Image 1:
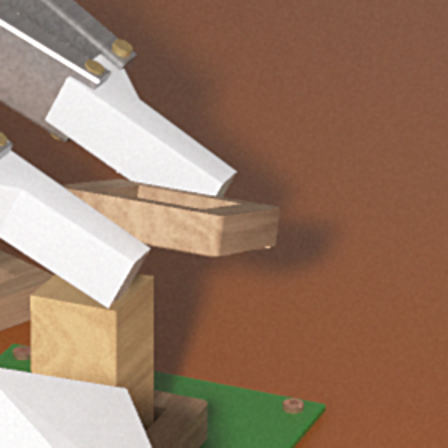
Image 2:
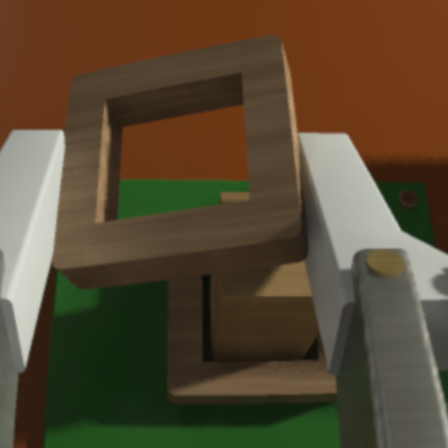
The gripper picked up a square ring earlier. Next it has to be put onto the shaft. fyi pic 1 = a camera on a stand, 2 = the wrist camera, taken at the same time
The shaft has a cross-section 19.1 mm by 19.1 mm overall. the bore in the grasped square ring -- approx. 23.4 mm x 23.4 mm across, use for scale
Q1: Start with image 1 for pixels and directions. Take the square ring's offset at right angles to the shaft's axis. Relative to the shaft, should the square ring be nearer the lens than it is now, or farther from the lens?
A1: Nearer
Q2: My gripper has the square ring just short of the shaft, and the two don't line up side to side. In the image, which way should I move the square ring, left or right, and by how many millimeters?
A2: Left, 14.8 mm
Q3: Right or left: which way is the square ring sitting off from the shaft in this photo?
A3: right
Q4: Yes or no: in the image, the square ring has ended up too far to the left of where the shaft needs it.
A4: No
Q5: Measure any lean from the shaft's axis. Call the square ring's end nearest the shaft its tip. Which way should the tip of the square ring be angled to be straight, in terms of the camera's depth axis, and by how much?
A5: Away from the camera, 16.0°
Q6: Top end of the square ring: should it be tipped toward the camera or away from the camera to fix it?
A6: toward
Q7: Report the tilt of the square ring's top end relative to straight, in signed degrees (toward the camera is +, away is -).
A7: -16.0°
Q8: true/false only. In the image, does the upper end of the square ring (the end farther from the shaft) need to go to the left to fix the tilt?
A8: true
